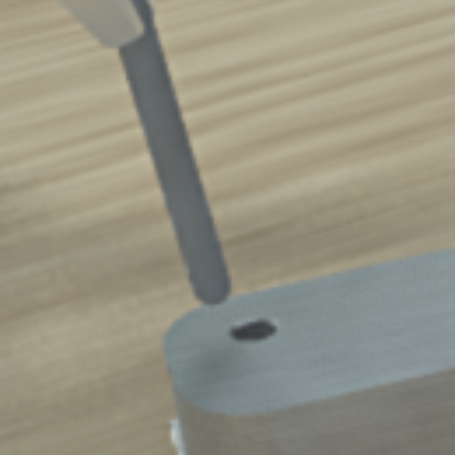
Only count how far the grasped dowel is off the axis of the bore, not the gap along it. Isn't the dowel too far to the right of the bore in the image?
No
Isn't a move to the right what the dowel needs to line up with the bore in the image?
Yes
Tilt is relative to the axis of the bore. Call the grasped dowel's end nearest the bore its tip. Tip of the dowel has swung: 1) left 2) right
2
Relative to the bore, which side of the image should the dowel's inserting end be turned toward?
Left
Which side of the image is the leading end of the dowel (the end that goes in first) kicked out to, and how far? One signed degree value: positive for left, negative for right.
-5°
